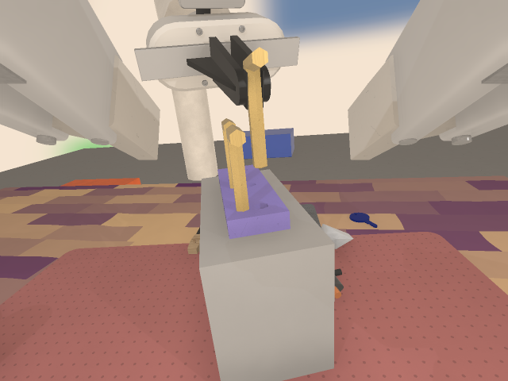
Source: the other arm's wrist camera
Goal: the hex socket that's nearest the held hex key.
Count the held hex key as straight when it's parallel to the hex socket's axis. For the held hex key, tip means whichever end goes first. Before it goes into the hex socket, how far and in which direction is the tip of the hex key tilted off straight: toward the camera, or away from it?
3° toward the camera
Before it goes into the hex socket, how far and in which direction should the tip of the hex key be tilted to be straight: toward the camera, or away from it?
3° away from the camera
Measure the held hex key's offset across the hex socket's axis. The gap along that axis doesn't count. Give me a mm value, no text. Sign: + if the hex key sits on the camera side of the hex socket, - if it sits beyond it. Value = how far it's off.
-3.2
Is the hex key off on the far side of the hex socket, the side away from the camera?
Yes
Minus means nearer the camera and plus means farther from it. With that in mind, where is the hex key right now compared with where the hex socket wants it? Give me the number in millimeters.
+3.2 mm
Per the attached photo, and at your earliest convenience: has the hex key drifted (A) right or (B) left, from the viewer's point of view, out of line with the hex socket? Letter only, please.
A
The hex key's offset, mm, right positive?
1.7 mm
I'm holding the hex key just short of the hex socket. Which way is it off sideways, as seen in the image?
Right.
